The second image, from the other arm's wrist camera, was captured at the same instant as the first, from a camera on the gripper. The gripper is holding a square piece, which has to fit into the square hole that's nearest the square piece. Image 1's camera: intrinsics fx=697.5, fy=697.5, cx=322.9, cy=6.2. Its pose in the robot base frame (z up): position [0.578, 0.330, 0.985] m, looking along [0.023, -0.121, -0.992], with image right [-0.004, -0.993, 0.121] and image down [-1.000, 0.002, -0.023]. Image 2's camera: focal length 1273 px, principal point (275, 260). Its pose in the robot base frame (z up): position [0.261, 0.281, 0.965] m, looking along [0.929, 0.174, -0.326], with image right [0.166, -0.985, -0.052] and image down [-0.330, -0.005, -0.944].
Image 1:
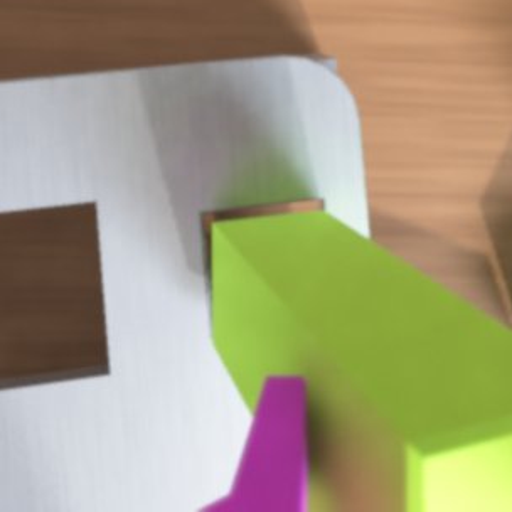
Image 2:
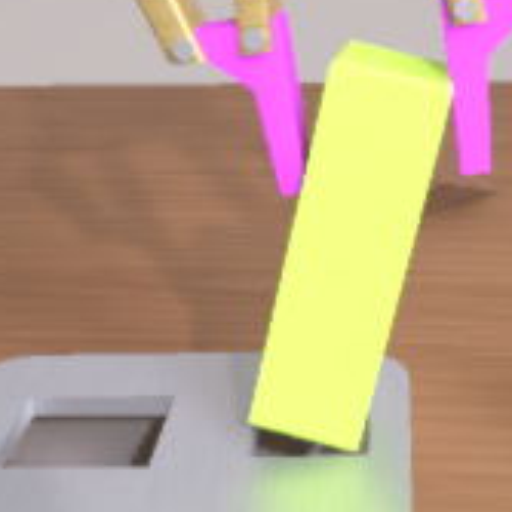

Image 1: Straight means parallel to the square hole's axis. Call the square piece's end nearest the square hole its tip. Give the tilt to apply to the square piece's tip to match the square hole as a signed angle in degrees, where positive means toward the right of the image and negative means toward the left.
+15°

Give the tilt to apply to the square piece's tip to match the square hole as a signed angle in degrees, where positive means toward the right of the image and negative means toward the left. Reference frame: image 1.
+15°

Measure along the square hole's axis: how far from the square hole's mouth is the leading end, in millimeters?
3 mm

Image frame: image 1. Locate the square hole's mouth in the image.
(267, 266)

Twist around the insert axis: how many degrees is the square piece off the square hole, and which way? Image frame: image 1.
5°, clockwise

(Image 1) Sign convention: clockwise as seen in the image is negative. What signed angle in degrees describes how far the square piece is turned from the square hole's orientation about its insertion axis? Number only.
-5

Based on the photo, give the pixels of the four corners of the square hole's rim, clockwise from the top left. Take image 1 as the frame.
(202, 213), (322, 199), (332, 319), (212, 335)

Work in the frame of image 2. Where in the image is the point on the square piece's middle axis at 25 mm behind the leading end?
(333, 319)

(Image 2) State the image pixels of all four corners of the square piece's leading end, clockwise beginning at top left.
(271, 383), (361, 408), (351, 451), (254, 425)

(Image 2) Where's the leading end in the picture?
(309, 416)

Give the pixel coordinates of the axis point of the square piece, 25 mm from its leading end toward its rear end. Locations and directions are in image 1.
(310, 318)

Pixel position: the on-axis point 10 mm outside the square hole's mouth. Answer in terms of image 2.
(308, 388)

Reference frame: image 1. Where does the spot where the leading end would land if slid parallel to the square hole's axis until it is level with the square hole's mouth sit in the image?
(267, 268)

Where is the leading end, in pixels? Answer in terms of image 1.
(268, 273)

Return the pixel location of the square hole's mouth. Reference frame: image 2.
(310, 428)

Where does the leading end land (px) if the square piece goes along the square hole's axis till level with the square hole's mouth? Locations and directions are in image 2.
(310, 428)

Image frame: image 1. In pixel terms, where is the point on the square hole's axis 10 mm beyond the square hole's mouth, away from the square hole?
(269, 283)
